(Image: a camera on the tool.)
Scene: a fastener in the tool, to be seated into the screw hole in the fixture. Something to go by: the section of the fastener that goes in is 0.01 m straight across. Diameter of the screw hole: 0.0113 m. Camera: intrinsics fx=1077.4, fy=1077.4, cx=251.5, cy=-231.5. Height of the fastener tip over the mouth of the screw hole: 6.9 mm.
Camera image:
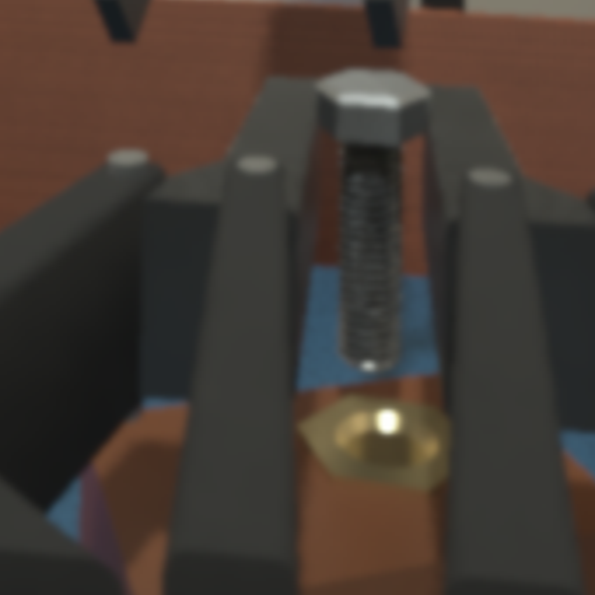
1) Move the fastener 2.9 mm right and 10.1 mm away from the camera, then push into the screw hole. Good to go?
No. That move goes the wrong way. Swing the fastener's tail end 4° away from the camera, pivoting on its lower end. Move the fastener 2.9 mm right and 10.1 mm toward the camera. Then slide it straight in.
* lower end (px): (369, 354)
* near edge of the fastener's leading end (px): (368, 371)
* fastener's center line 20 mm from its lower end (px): (370, 223)
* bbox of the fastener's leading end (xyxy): [337, 338, 400, 371]
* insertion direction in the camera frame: [-0.04, 1.00, -0.08]
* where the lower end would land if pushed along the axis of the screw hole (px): (367, 401)
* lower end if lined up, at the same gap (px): (387, 388)
